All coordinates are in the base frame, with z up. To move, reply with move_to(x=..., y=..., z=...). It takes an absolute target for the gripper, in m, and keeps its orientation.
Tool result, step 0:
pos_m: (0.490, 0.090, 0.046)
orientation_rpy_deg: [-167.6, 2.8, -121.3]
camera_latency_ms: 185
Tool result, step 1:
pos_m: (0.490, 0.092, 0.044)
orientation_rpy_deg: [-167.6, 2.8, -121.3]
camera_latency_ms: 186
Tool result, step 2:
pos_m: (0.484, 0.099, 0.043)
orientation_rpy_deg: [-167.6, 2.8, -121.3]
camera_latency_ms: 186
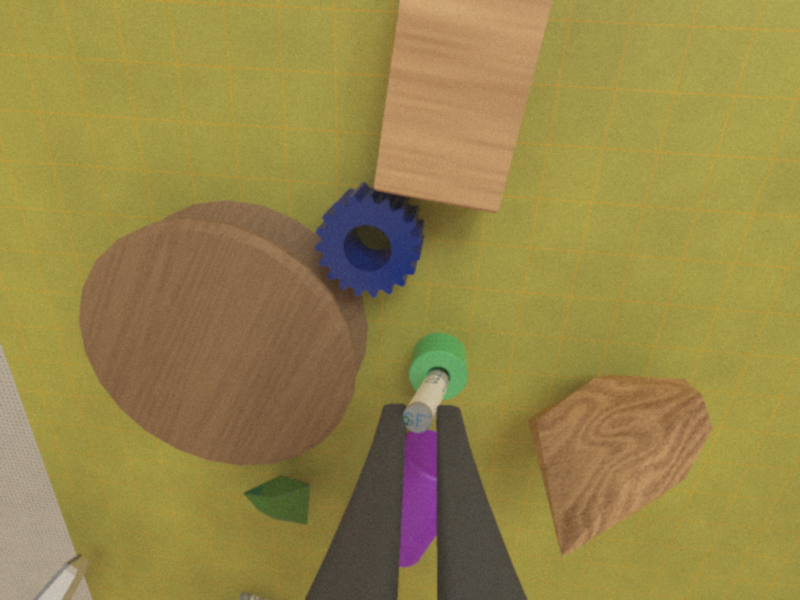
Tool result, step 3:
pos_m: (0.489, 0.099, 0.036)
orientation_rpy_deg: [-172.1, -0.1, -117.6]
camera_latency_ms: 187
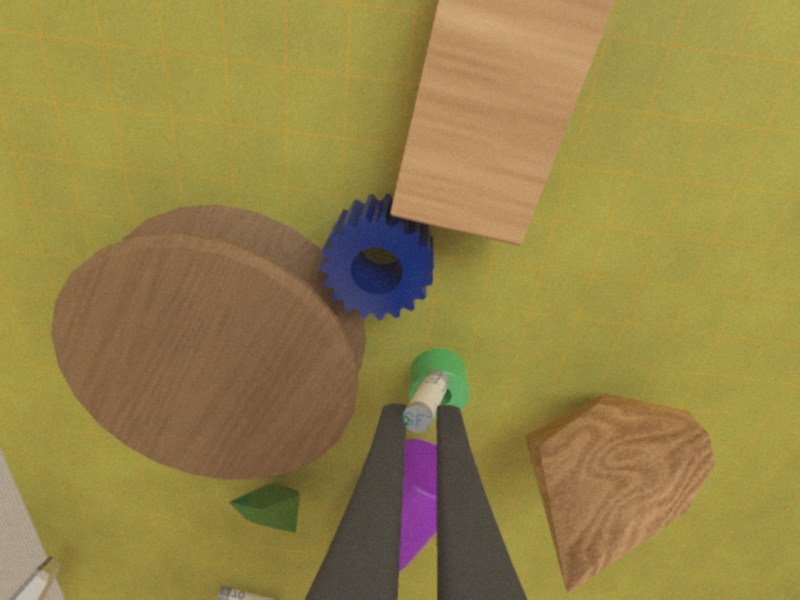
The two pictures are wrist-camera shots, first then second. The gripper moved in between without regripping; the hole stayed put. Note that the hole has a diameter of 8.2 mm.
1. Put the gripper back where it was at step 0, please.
move_to(x=0.490, y=0.090, z=0.046)
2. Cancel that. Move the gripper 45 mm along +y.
move_to(x=0.489, y=0.144, z=0.036)
